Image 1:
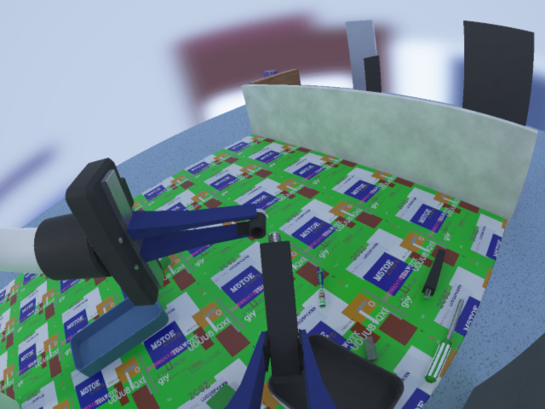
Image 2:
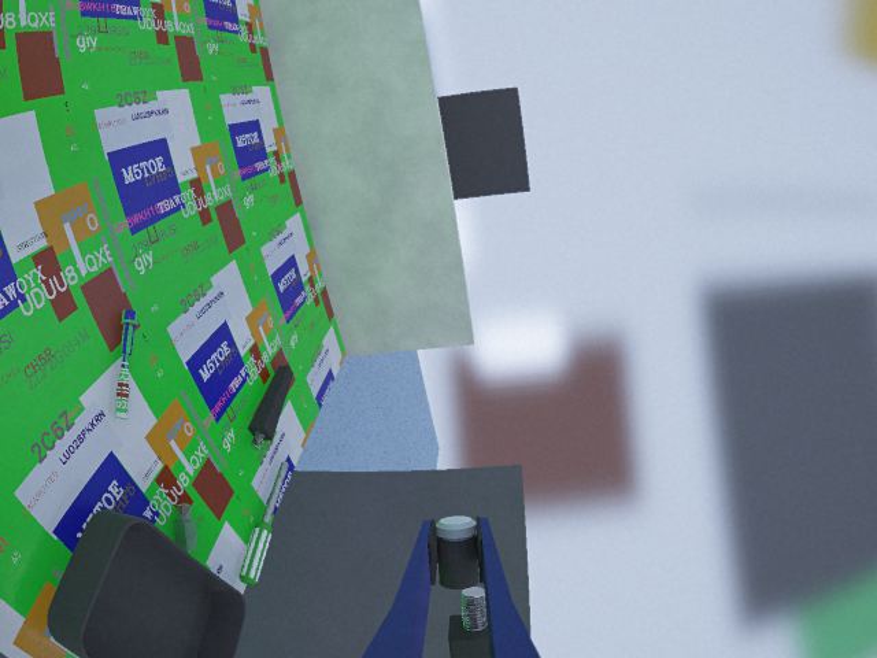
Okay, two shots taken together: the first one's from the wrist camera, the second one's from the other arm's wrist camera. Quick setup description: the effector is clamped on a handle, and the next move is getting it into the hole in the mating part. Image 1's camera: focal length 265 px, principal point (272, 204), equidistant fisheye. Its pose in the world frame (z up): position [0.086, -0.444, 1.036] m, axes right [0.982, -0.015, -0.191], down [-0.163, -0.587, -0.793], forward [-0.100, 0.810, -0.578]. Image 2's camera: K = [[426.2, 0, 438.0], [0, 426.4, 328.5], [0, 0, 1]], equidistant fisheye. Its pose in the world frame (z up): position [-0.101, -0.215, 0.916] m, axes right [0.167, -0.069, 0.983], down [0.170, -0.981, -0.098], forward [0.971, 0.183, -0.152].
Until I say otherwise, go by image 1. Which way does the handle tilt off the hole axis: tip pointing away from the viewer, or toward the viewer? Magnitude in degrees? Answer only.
0.4° away

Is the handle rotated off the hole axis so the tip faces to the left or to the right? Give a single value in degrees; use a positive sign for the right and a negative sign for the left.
-2.2

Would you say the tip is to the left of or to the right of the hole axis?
right

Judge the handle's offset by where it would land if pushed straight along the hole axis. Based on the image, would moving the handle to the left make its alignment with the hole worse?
No

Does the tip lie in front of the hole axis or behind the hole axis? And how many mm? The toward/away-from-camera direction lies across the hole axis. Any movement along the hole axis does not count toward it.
6.4 mm in front

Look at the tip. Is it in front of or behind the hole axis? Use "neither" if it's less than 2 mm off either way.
in front

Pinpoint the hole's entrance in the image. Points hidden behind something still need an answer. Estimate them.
(257, 232)

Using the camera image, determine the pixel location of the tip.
(274, 236)

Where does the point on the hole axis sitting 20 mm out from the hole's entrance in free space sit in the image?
(256, 250)

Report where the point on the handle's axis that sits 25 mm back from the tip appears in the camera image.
(276, 260)

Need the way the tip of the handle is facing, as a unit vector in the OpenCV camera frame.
[-0.06, -0.59, 0.81]

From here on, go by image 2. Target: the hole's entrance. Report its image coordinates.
(459, 581)

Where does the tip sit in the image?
(473, 591)

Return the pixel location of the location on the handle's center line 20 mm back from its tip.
(475, 631)

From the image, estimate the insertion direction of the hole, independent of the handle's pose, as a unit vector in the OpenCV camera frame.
[-0.06, -0.98, 0.18]

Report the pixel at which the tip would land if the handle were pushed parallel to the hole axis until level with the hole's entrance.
(472, 567)

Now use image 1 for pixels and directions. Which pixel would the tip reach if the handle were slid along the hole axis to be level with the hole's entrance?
(273, 226)

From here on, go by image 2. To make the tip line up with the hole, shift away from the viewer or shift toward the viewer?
toward

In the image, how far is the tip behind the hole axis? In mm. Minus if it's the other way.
13.9

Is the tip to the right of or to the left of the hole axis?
right

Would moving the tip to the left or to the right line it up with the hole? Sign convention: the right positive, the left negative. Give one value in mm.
-5.2
